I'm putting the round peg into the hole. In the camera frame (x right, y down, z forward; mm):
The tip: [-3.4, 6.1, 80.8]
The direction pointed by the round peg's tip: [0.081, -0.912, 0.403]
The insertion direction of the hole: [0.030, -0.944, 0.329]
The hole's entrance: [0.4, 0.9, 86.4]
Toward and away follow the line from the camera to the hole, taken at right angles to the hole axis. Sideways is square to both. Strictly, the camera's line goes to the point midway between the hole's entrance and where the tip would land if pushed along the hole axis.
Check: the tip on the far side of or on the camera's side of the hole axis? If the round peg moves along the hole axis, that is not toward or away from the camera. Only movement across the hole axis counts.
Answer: Camera's side

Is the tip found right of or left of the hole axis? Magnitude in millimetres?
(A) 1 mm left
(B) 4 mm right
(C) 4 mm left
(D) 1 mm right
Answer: C

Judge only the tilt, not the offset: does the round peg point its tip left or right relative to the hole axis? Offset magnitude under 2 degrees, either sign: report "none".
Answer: Right

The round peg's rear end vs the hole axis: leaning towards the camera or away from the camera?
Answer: Towards
